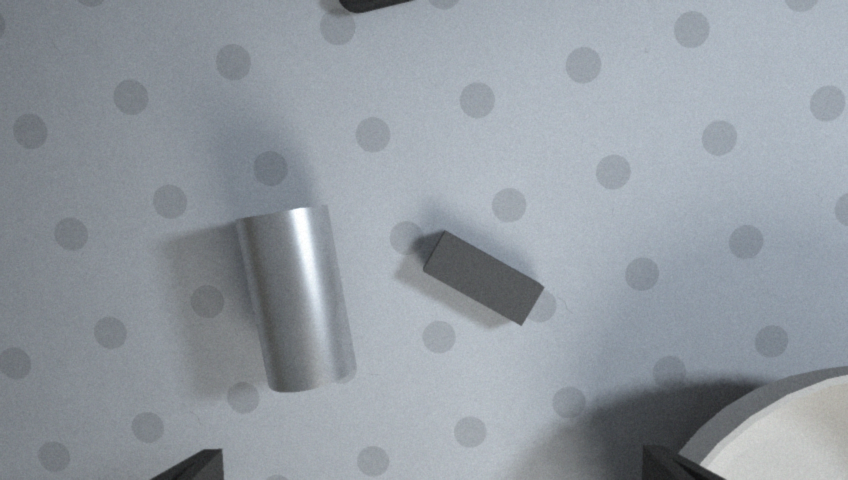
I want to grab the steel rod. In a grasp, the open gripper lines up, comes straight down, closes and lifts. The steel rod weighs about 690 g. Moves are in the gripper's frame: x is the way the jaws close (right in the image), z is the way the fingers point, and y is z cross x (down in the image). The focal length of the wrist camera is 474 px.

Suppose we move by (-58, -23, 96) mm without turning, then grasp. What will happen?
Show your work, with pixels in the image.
Open fingertips: (182, 294) and (415, 291)
Their height above the table: 19 mm
Way in: clear.
The fingers overlap it by 21 mm from their tips.
Width at the pads: 40 mm
Once gripped, the pads press on it about 10° from head-on.
Weight: about 690 g
Center of mass: (298, 293), 0 mm horizontally from the middle of where it's gripped
The pads can hold that.
Answer: It's held firmly, and lifts cleanly.
